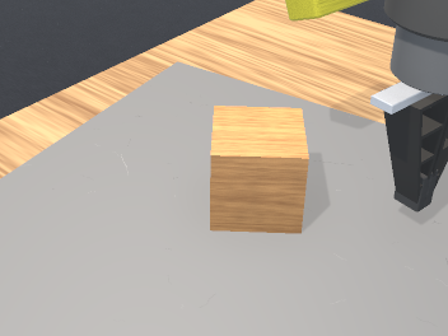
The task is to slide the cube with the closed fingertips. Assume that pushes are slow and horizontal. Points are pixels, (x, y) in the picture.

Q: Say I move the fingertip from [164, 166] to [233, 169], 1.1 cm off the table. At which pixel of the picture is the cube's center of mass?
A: [256, 168]

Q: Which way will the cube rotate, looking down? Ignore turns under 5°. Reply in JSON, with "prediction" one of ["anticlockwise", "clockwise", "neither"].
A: {"prediction": "clockwise"}
